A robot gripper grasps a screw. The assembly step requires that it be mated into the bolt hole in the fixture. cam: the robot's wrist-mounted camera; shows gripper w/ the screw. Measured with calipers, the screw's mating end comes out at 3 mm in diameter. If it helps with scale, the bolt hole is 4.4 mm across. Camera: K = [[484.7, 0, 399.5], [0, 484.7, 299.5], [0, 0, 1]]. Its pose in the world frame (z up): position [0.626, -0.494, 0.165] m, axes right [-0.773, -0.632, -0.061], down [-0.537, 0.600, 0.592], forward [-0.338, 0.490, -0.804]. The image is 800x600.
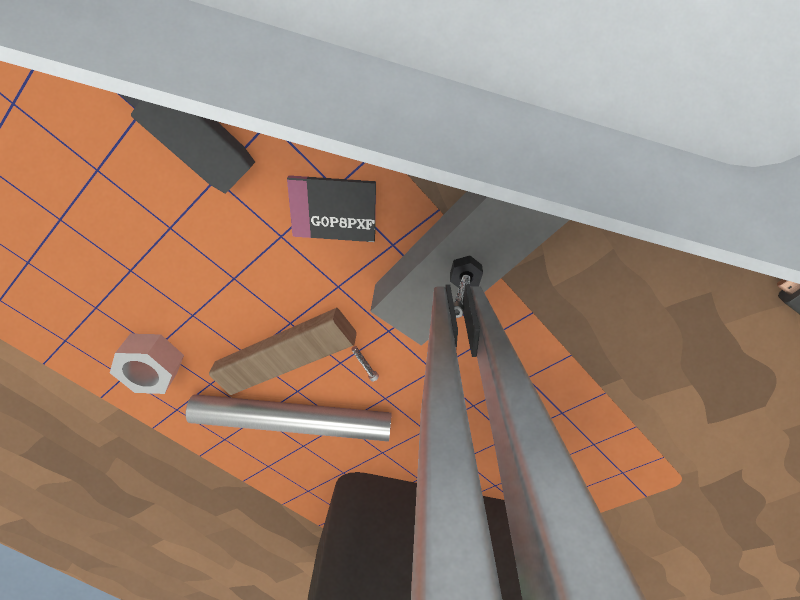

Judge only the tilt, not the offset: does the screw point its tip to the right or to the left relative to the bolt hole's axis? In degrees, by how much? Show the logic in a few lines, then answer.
Tip at (466, 278)
20 mm back along its center line: (456, 311)
If it were straight, that would be at (469, 313)
The difference has a component of 12.8 px to the left
At about 3.21 px/mm, that's 12.8 / 3.21 = 4.0 mm
Its tail end leans asin(4.0 / 20) = 12° that way, so its tip points to the right
Answer: right, 12 deg
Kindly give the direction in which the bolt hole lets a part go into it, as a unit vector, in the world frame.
[0.00, 0.00, -1.00]
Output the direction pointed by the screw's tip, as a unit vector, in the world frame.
[-0.17, -0.12, -0.98]
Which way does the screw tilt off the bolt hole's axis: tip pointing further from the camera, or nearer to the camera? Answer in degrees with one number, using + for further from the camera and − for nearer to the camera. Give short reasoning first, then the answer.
Tip at (466, 278)
20 mm back along its center line: (456, 311)
If it were straight, that would be at (469, 313)
The difference has a component of 2.5 px nearer to the camera
At about 2.51 px/mm, that's 2.5 / 2.51 = 1.0 mm
Its tail end leans asin(1.0 / 20) = 3° that way, so its tip points further from the camera
Answer: 3
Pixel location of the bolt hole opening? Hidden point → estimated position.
(466, 277)
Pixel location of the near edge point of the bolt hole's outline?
(466, 272)
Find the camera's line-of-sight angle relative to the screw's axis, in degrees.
33 deg
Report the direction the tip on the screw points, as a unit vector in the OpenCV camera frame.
[0.26, -0.56, 0.79]
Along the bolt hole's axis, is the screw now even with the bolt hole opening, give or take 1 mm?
yes
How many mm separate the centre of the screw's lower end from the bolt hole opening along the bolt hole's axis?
0.4 mm
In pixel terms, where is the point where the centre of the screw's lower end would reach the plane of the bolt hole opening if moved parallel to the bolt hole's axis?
(466, 277)
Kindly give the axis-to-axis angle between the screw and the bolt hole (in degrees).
12 deg
